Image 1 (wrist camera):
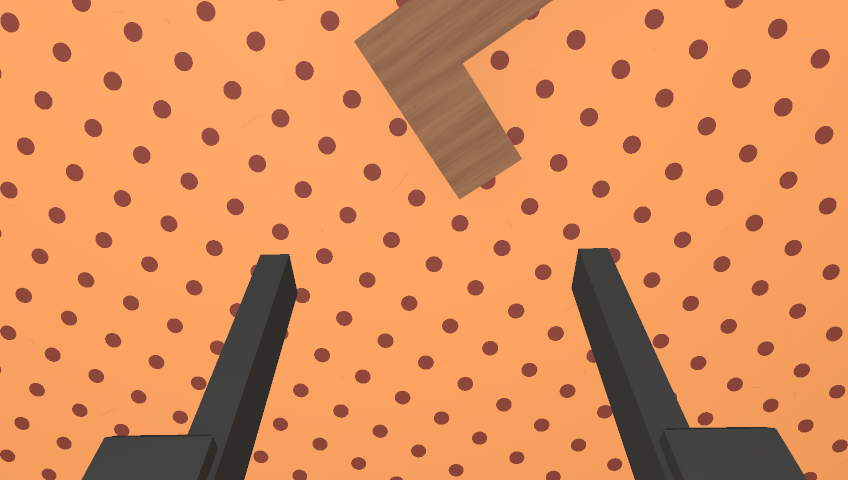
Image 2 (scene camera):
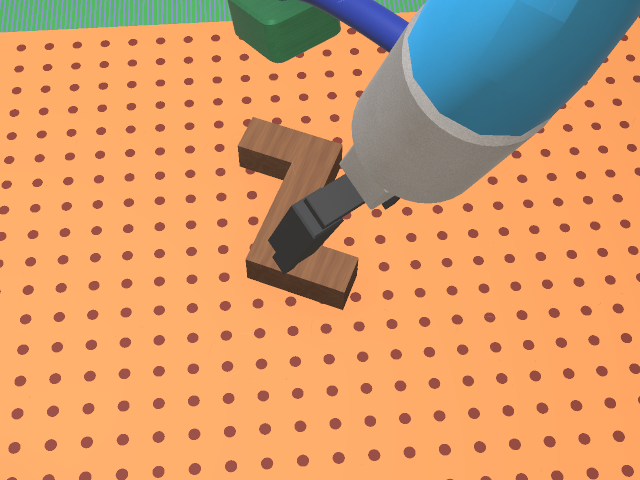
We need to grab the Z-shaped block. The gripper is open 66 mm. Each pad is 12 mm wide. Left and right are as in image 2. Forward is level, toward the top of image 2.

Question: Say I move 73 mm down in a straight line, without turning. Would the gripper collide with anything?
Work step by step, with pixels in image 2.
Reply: Path of the gripper's tip: (333, 230) to (330, 291)
Height above the table: 110 mm to 37 mm
Nothing is in the way.
Answer: No
